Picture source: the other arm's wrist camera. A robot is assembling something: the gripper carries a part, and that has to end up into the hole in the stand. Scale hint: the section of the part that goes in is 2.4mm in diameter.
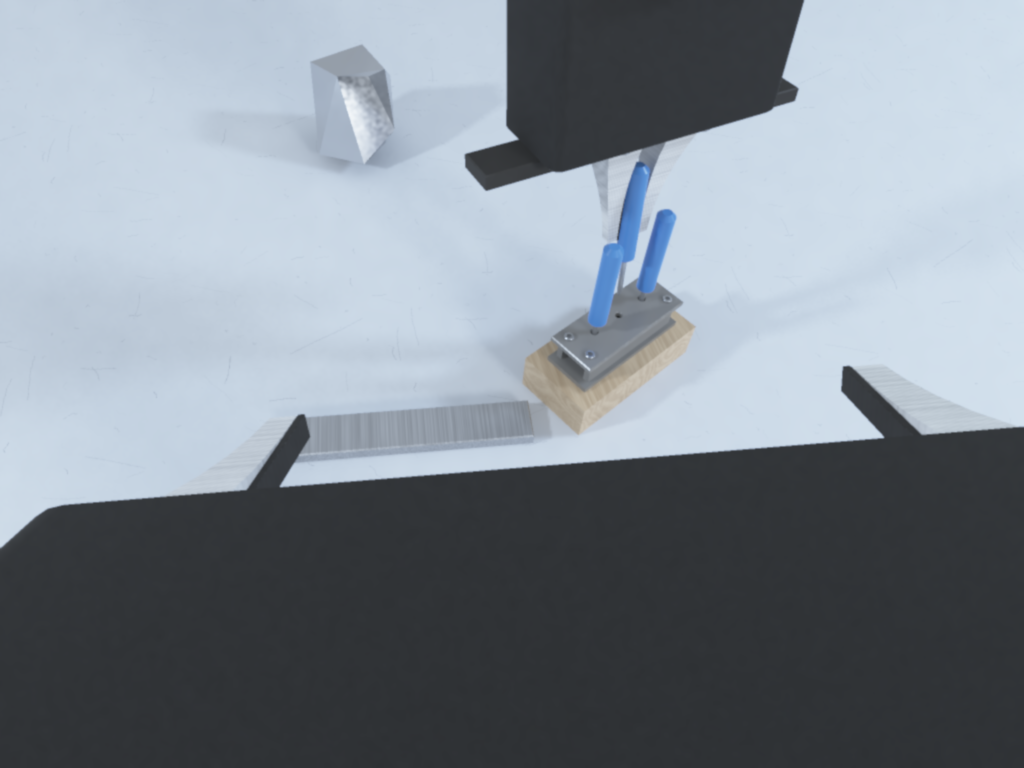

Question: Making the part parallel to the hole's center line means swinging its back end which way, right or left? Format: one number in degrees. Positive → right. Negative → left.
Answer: 4
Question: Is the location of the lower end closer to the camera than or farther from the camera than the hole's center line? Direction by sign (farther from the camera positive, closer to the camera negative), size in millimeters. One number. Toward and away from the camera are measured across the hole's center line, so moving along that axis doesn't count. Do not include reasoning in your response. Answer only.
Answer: 2
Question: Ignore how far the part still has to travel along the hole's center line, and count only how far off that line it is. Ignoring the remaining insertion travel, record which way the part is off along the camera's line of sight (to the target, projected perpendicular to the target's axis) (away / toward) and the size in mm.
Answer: Away, 2 mm
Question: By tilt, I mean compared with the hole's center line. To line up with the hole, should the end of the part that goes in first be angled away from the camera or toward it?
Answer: away
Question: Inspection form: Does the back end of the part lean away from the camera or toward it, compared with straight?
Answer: The back end leans 5° away from the camera.
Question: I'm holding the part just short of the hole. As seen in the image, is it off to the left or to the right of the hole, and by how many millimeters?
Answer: To the left, 2 mm
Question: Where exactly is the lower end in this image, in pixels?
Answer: [618, 295]
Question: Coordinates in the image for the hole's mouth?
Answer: [618, 314]
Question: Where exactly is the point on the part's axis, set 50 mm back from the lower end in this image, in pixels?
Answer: [633, 199]
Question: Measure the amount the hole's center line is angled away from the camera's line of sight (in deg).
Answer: 42°
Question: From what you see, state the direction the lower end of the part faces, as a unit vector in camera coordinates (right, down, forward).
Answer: [-0.01, 0.66, 0.75]
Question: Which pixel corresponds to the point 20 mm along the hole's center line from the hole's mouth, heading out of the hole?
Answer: [626, 284]
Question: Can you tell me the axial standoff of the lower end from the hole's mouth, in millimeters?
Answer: 10 mm
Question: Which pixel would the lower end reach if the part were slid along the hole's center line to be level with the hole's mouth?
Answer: [614, 310]
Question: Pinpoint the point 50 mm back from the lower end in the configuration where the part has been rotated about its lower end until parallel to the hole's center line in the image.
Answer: [641, 208]
